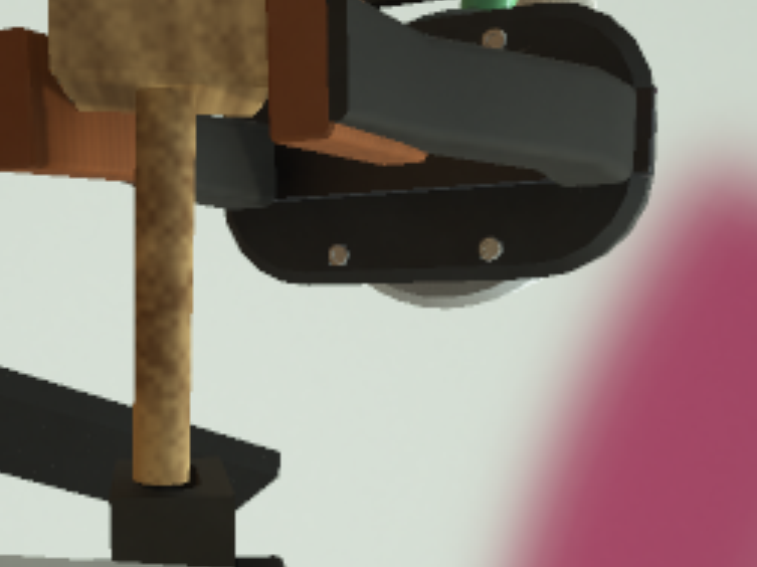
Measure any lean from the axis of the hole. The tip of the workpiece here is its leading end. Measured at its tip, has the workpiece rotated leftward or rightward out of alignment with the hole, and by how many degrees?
Leftward, 2°

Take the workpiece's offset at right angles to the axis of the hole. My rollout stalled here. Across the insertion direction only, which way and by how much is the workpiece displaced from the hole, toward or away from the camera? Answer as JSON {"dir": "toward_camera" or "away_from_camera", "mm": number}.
{"dir": "toward_camera", "mm": 8.8}

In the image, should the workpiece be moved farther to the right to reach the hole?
Yes

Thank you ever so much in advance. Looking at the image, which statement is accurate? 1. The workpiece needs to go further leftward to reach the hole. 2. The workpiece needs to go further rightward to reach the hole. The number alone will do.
2

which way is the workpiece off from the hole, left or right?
left
